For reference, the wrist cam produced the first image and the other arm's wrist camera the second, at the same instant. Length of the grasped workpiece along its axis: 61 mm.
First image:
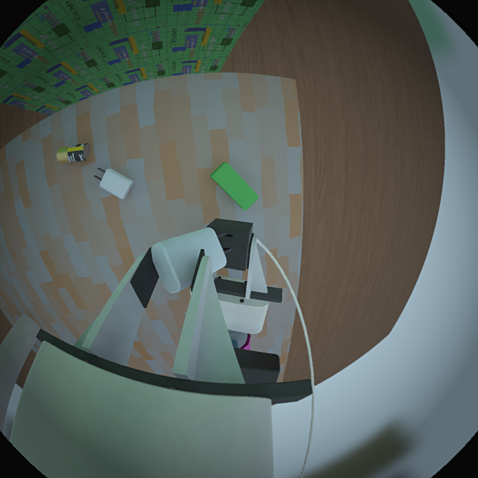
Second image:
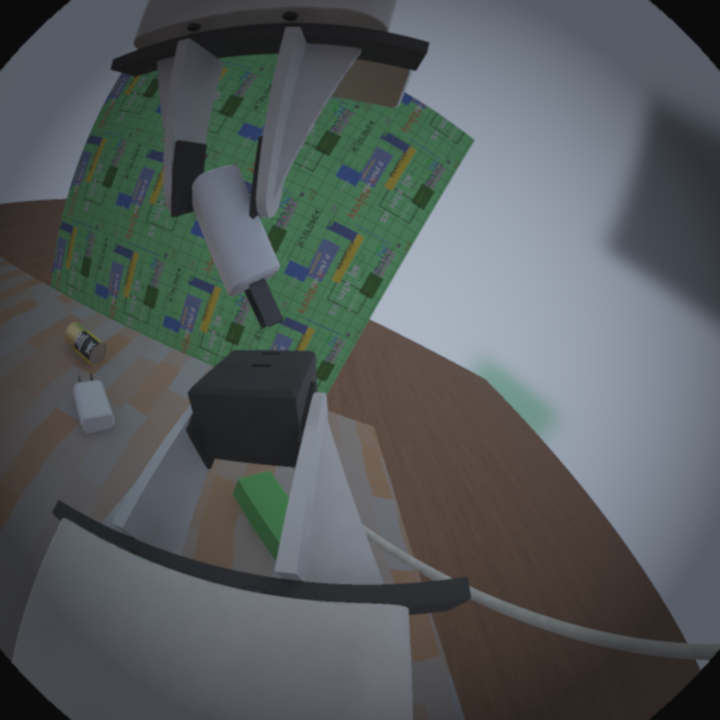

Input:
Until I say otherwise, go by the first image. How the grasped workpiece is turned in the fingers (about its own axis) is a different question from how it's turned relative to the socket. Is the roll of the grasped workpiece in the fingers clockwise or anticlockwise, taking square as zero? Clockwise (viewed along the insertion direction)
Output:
anticlockwise
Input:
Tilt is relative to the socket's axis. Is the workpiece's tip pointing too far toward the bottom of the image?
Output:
Yes
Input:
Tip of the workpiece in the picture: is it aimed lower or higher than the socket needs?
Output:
lower
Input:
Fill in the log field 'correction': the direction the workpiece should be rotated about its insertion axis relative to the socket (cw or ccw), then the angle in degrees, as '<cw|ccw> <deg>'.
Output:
cw 34
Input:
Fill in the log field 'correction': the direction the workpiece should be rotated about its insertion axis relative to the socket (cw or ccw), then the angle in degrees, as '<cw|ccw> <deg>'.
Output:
cw 34
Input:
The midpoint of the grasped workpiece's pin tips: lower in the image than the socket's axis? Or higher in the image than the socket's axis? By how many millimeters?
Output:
higher, 5.0 mm
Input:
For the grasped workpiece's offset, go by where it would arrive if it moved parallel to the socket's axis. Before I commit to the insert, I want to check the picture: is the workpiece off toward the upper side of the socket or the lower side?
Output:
It's off toward the upper side in the picture.
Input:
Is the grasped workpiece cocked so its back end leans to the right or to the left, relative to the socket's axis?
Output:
left
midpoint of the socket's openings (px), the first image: (228, 242)
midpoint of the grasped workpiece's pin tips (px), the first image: (227, 242)
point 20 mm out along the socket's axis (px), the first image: (221, 252)
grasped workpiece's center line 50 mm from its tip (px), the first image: (177, 263)
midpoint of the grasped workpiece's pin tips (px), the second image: (272, 324)
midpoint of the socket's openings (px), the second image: (266, 359)
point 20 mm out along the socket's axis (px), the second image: (261, 306)
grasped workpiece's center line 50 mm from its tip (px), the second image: (221, 208)
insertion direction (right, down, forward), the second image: [-0.01, 0.93, 0.37]
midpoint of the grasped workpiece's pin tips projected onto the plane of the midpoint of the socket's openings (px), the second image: (274, 354)
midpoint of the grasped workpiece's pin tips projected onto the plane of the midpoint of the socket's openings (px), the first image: (230, 237)
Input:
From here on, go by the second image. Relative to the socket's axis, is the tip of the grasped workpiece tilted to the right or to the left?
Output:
right
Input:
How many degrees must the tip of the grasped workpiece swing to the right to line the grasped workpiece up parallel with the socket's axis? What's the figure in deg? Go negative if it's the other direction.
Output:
-21
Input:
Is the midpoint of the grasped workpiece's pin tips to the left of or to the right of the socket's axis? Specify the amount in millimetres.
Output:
right, 3.3 mm
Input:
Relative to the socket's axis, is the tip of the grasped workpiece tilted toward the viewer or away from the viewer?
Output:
toward
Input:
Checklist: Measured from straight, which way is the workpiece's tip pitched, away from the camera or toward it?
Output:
The tip is pitched 10° toward the camera.
